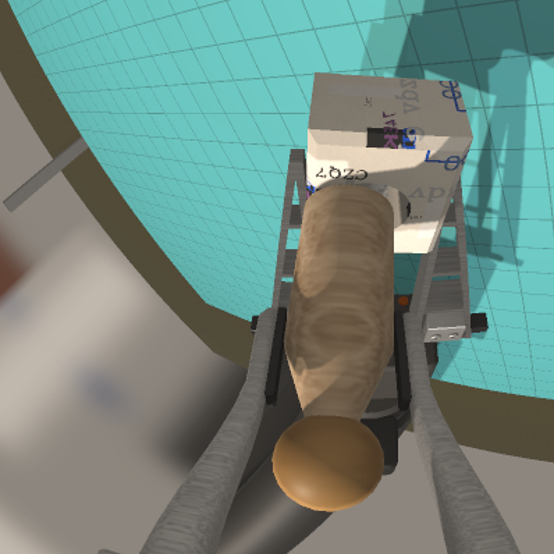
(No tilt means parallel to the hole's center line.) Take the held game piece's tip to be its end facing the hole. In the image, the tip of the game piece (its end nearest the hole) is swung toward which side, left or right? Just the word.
right

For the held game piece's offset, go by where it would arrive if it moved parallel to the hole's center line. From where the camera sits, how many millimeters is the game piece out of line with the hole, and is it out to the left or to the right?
4.4 mm, to the left

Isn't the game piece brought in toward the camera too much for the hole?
Yes
